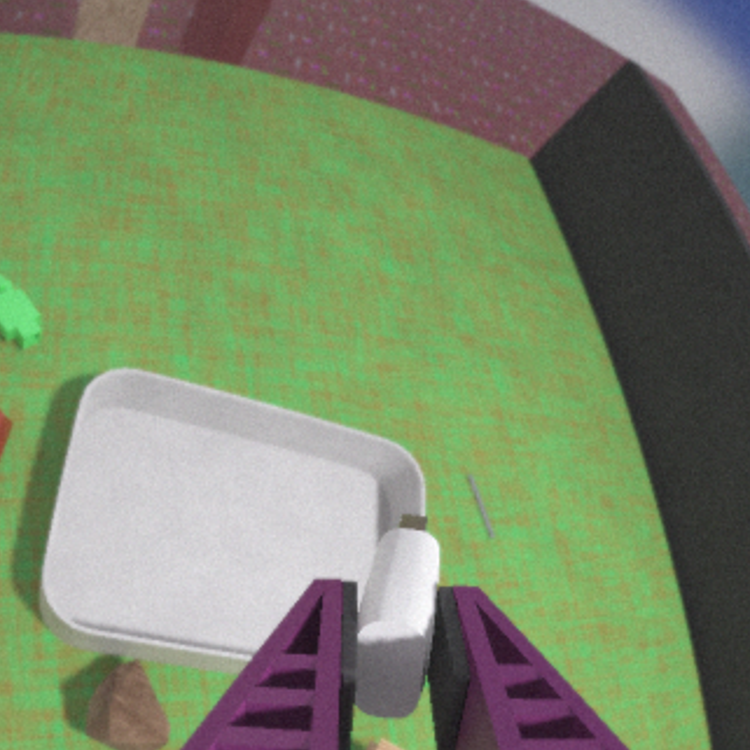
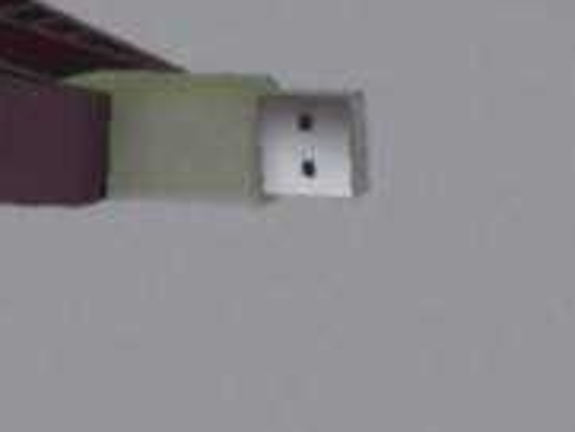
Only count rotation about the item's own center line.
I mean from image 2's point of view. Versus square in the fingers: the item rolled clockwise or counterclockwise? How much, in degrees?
counterclockwise, 0.4°
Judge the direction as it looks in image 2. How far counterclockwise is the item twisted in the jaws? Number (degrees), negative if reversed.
0.4
